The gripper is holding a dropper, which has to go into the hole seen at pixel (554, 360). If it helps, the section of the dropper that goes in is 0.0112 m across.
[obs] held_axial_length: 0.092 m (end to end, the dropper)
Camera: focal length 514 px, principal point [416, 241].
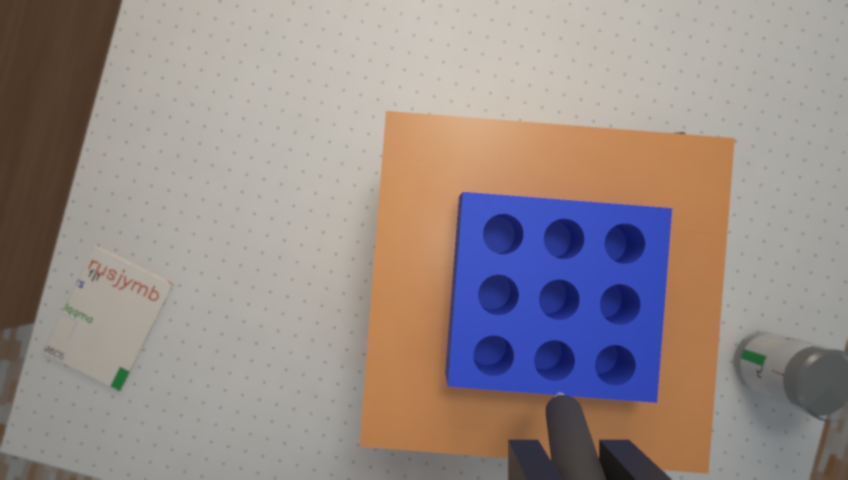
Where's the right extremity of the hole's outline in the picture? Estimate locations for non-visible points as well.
[574, 360]

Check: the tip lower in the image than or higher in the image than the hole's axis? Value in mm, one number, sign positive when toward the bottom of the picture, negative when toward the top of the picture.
10.1

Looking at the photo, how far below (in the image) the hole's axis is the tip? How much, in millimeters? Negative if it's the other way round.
10.1

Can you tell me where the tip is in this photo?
[559, 395]

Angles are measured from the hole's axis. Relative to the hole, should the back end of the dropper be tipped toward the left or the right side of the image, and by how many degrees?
Toward the right side, 12 degrees

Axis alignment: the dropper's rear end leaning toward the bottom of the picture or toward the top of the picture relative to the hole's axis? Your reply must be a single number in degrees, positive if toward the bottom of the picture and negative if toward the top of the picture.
1

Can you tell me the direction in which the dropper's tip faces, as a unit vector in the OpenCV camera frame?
[0.20, -0.01, 0.98]

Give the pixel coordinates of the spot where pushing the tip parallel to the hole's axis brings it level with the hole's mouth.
[550, 384]

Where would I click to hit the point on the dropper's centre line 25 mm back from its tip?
[564, 417]

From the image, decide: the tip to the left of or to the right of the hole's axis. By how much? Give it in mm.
left, 1.9 mm

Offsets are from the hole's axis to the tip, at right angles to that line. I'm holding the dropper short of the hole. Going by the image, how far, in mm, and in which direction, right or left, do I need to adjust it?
1.9 mm, right

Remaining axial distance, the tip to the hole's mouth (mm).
14.6 mm
